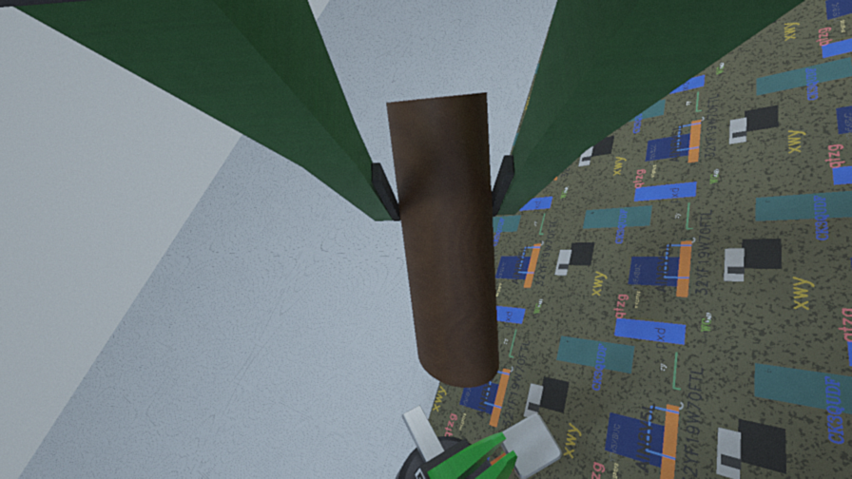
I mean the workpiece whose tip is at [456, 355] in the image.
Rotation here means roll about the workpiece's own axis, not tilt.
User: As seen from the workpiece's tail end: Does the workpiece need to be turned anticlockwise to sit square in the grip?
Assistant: no
